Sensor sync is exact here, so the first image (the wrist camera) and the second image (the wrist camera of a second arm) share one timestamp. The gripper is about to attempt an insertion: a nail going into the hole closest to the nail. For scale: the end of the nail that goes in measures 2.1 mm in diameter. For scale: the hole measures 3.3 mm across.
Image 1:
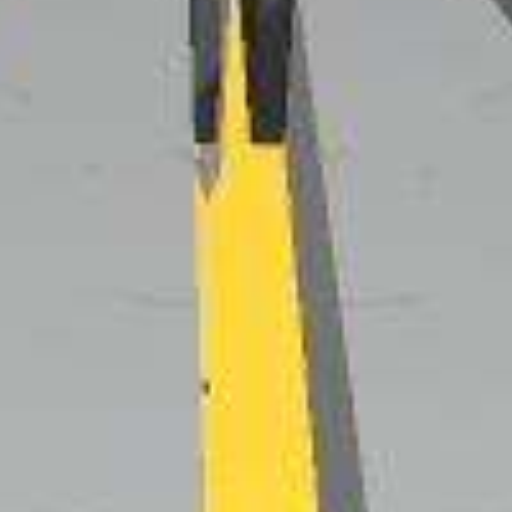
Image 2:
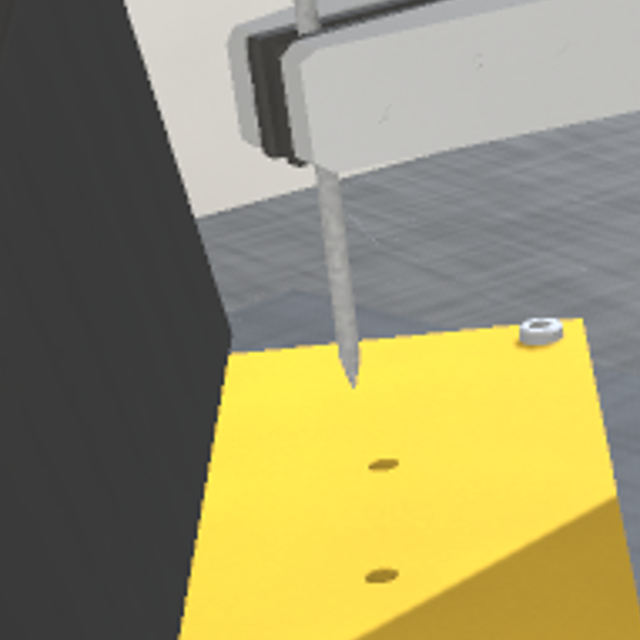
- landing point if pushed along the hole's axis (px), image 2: (377, 574)
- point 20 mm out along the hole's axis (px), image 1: (199, 204)
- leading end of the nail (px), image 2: (353, 388)
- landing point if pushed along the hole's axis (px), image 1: (197, 385)
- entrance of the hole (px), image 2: (380, 575)
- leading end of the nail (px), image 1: (206, 200)
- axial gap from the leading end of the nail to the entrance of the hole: 20 mm
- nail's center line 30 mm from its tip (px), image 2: (316, 95)
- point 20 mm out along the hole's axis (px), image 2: (358, 393)
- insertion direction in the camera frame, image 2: [0.05, 0.94, 0.34]
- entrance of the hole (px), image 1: (190, 385)
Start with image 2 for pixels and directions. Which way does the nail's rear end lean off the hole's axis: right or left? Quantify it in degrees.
0°
